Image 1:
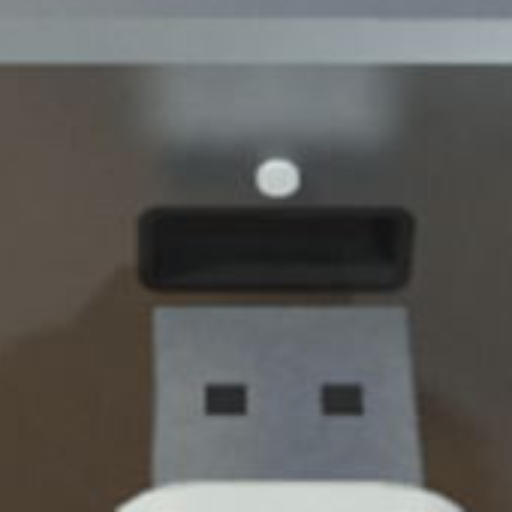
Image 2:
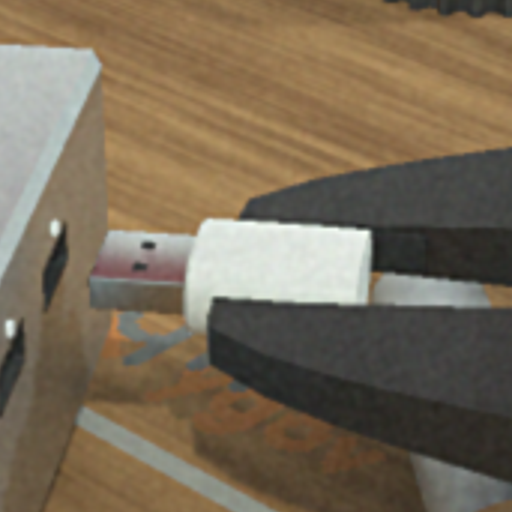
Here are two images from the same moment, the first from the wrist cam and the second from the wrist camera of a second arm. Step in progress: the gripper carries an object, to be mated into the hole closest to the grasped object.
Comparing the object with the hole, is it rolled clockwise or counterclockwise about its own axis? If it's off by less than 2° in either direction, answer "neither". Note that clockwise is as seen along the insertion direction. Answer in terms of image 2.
neither
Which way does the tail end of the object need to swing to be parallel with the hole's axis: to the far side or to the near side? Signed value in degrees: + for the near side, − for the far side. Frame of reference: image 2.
0
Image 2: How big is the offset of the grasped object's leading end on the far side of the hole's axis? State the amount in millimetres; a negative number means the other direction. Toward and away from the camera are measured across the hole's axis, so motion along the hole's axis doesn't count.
-0.1
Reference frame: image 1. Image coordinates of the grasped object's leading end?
(278, 334)
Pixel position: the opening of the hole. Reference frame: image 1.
(275, 249)
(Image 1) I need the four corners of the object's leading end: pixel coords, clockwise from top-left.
(153, 302), (406, 303), (400, 365), (154, 364)
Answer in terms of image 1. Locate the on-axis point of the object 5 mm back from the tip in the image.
(282, 418)
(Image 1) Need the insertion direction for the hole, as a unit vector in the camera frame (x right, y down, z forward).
[0.01, -0.59, 0.81]
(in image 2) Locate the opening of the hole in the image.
(55, 266)
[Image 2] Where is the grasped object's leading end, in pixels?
(99, 268)
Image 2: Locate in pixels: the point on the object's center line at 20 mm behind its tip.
(261, 280)
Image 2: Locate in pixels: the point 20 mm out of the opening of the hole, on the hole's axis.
(216, 277)
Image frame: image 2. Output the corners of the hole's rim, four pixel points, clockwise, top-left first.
(65, 224), (67, 259), (45, 309), (42, 274)
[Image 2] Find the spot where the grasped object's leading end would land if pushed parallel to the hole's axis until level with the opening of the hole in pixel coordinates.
(55, 266)
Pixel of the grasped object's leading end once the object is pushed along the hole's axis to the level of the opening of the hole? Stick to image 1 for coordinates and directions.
(274, 248)
